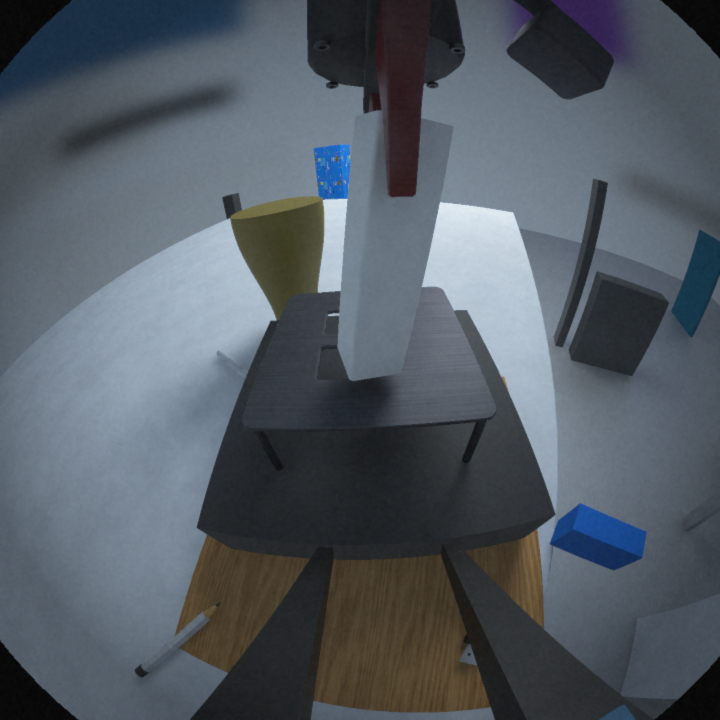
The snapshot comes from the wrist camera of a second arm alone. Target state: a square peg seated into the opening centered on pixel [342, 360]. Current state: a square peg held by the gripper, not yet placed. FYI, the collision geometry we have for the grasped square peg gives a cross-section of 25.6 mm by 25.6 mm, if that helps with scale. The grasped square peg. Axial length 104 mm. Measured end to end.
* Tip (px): [368, 358]
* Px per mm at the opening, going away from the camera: 1.2
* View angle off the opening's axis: 50°
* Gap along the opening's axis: 8 mm

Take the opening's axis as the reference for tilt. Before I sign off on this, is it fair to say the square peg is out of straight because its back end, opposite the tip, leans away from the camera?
No

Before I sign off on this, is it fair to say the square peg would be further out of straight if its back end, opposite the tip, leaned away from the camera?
No

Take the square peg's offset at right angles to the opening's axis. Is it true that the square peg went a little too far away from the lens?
No

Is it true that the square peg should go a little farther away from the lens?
Yes

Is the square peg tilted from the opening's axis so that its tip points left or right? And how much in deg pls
9° left

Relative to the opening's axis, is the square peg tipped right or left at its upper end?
Right

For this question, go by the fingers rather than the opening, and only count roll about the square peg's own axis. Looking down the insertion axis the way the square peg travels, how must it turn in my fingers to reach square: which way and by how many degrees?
Clockwise, 18 degrees

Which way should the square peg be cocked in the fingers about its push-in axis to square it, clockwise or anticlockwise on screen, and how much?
clockwise, 18°

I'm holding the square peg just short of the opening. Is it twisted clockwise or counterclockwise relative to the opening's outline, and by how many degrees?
Counterclockwise, 17 degrees.

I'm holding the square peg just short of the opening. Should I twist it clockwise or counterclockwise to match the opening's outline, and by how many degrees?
Clockwise, 17 degrees.
